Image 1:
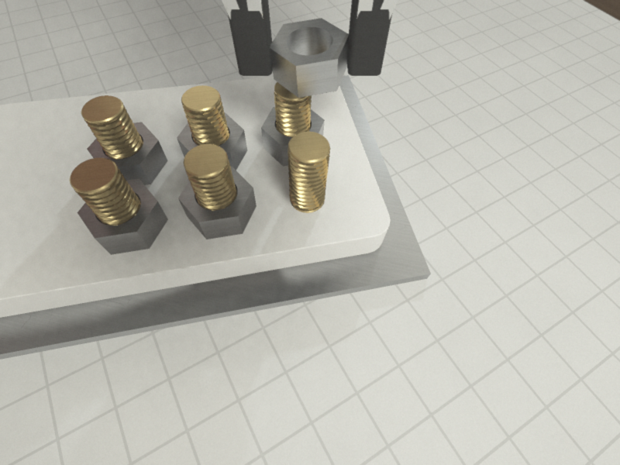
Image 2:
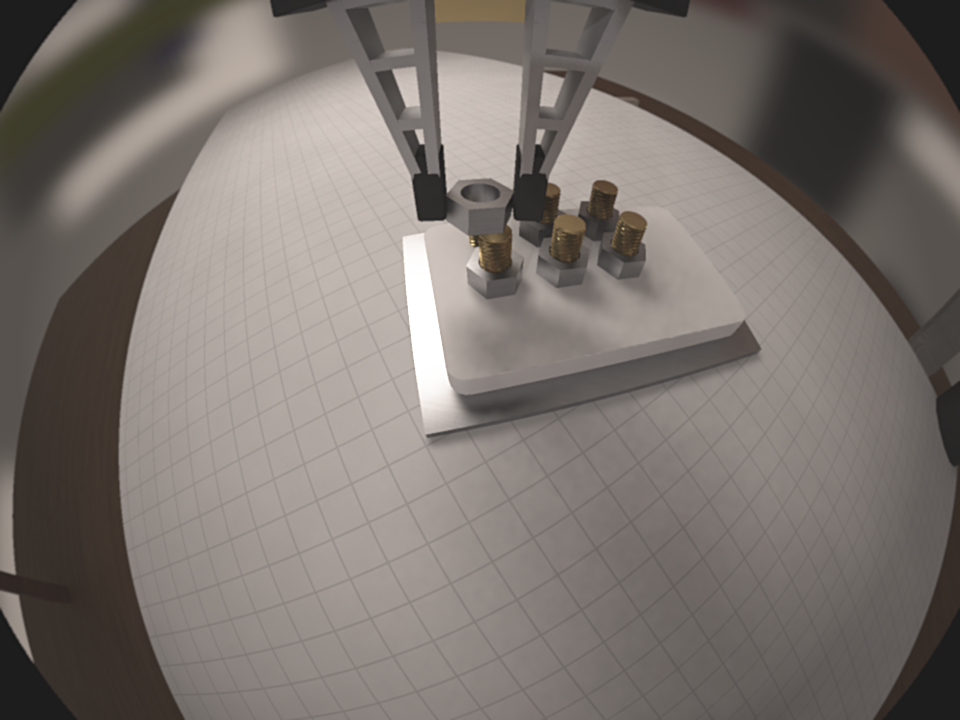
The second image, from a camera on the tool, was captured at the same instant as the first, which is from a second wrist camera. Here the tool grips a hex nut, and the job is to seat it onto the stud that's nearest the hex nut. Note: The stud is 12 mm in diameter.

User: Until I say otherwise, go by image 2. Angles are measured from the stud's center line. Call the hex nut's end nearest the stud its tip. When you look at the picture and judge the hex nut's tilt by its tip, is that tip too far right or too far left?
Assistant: The tip is too far left.
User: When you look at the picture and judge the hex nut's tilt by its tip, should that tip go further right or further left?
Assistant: The tip should go further right.
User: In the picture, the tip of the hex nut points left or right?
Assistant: left
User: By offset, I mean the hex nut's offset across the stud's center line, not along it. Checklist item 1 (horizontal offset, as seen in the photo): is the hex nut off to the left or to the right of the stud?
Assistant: Left
